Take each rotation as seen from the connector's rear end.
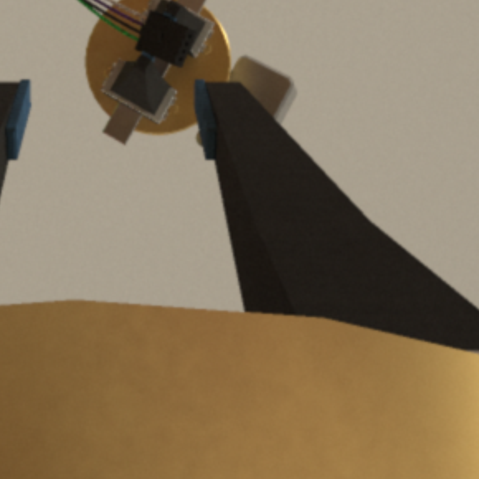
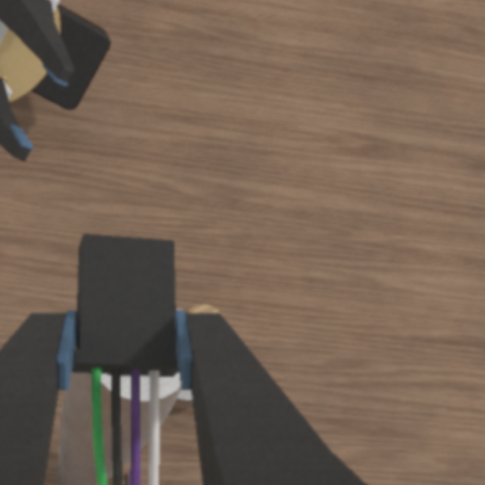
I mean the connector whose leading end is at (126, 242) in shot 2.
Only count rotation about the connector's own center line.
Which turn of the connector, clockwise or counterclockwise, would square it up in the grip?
counterclockwise
